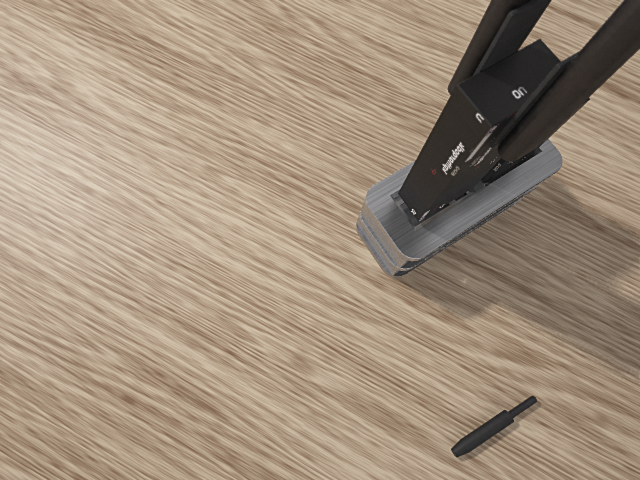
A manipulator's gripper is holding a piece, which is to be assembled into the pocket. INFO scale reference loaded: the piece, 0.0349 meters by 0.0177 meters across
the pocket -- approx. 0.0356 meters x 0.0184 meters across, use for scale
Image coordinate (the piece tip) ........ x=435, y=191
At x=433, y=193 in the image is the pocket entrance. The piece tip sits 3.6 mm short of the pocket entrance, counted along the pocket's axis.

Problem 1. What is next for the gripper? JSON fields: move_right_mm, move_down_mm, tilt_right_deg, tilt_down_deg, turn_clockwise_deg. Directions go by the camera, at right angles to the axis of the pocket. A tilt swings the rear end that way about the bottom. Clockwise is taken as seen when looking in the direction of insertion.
{"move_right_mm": 0.0, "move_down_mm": 0.0, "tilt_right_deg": 0, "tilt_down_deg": 0, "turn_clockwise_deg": 0}
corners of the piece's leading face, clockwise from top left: x=398, y=194, x=451, y=162, x=471, y=187, x=418, y=220
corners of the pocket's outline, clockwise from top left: x=395, y=196, x=449, y=163, x=471, y=191, x=416, y=225
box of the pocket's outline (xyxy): [395, 163, 471, 225]
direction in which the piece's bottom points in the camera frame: [-0.04, 0.29, 0.96]
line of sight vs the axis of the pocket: 28°
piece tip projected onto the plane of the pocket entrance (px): x=433, y=193
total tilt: 0°
